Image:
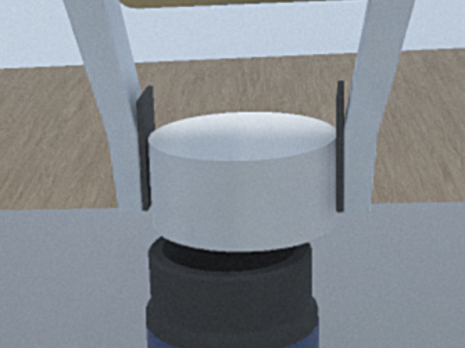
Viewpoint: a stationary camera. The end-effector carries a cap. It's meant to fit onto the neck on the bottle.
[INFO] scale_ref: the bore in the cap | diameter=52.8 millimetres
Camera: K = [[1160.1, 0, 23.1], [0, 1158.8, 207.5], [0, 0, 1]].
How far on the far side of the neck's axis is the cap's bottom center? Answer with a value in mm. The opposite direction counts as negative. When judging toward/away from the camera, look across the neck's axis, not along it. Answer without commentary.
2
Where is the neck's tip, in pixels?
[228, 246]
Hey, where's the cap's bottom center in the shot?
[243, 219]
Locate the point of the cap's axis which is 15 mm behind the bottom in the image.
[242, 174]
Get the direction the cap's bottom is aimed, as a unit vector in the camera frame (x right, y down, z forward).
[0.08, 0.95, 0.31]
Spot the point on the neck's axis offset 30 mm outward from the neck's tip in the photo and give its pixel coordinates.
[225, 155]
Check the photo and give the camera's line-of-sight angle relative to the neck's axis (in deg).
68.6
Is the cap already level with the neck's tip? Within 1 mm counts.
no
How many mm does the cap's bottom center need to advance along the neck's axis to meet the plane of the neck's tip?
8 mm
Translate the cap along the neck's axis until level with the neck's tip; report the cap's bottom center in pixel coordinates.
[243, 244]
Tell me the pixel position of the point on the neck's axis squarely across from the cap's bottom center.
[227, 222]
